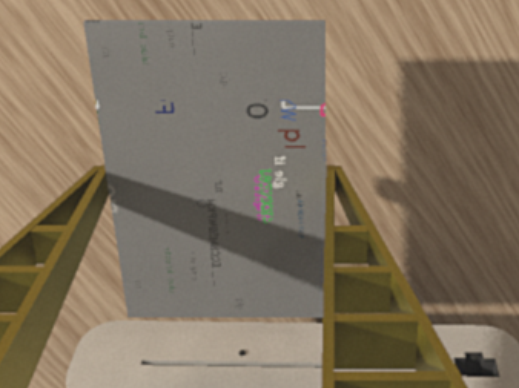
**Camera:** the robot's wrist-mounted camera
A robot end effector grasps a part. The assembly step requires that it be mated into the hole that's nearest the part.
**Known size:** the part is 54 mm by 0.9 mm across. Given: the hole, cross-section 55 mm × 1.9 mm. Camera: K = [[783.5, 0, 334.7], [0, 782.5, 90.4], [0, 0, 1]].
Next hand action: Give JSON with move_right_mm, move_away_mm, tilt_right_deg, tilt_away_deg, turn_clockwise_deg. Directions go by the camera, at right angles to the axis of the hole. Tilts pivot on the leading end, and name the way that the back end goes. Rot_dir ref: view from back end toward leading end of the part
{"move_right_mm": 2.8, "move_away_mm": -4.2, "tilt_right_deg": 1, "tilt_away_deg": -2, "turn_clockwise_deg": 0}
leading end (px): (227, 316)
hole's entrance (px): (240, 363)
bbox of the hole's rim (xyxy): [141, 359, 338, 368]
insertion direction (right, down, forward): [-0.02, 0.88, 0.47]
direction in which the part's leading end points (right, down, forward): [0.00, 0.90, 0.44]
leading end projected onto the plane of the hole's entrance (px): (229, 353)
